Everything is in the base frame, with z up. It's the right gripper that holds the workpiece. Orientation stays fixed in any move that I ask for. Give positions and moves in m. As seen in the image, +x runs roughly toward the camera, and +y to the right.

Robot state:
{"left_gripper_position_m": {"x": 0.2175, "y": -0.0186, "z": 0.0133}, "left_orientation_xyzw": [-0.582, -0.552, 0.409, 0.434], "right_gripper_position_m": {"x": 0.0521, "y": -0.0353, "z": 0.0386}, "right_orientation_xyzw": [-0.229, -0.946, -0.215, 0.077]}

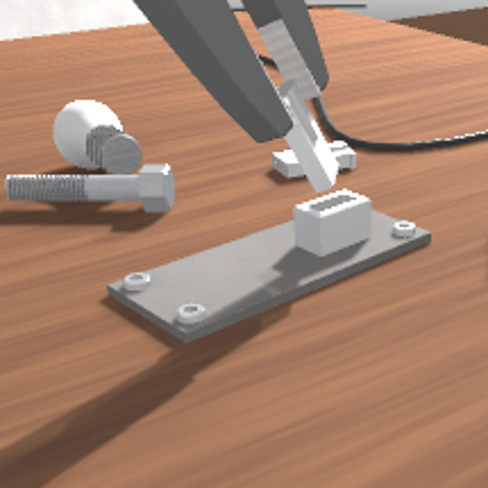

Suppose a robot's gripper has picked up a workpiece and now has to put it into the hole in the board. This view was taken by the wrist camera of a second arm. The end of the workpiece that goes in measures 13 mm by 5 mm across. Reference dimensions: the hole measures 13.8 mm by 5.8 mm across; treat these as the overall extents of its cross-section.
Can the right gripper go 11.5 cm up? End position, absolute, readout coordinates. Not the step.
{"x": 0.0521, "y": -0.0353, "z": 0.1536}
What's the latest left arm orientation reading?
[-0.582, -0.552, 0.409, 0.434]
